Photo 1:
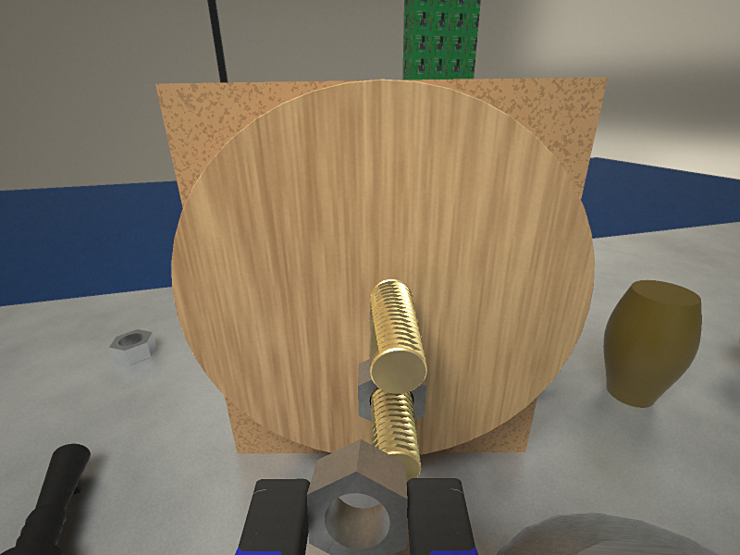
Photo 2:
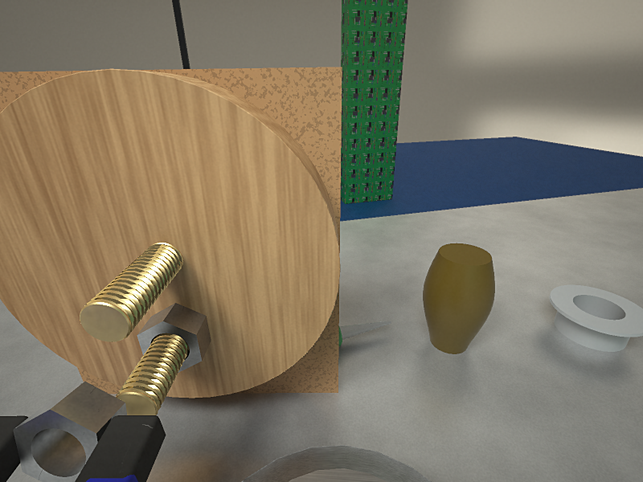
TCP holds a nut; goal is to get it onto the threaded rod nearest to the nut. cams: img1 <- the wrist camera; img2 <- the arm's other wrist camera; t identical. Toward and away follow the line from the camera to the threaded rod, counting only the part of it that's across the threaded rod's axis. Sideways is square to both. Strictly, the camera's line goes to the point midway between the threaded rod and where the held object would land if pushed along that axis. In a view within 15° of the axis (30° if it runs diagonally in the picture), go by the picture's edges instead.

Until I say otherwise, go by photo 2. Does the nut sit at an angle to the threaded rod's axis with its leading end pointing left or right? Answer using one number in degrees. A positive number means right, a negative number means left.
+10

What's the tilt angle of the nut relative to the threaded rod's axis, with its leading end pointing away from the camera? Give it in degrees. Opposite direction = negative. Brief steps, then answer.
Leading end at [92, 419]
10 mm back along its center line: [59, 452]
If it were straight, that would be at [64, 460]
The difference has a component of 4.1 px towards the camera
At about 2.68 px/mm, that's 4.1 / 2.68 = 1.5 mm
Its back end leans asin(1.5 / 10) = 9° that way, so its leading end points away from the camera
Answer: +9

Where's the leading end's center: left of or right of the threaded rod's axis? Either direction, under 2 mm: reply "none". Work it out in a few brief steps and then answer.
Leading end at [92, 419], threaded rod at [134, 408]
Gap along the axis ≈ 4.6 mm
Pushed straight on, it lands at [103, 404]
Its miss has a component of 29.2 px left
Scale that way ≈ 3.92 px/mm
Offset = 29.2 / 3.92 = 7.4 mm
Answer: left

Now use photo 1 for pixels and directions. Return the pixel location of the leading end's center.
[361, 483]

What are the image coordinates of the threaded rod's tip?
[396, 470]

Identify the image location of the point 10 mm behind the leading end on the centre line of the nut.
[357, 520]

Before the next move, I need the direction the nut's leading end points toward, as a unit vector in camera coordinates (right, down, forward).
[0.06, -0.20, 0.98]

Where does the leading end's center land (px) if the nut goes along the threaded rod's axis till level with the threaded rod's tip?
[361, 465]

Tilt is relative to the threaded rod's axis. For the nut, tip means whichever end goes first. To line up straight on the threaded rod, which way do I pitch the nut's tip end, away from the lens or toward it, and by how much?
Toward the lens, 13°

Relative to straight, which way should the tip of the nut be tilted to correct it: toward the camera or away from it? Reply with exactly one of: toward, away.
toward
